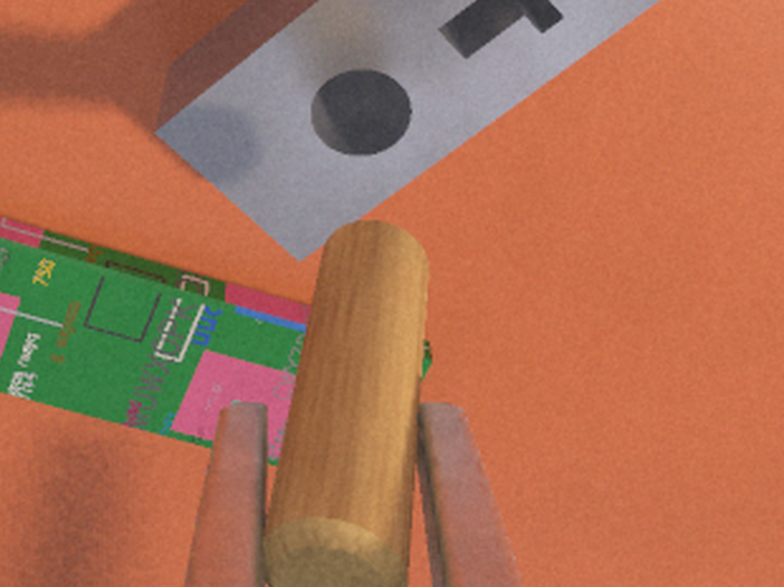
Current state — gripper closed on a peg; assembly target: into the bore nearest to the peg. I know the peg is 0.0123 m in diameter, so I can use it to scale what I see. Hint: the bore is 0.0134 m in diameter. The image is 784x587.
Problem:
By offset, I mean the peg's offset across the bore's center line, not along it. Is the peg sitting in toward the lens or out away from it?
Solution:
out
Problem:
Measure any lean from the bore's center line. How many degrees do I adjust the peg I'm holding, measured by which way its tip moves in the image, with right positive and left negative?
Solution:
-10.1°
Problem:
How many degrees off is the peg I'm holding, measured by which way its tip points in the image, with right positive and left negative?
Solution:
10.1°
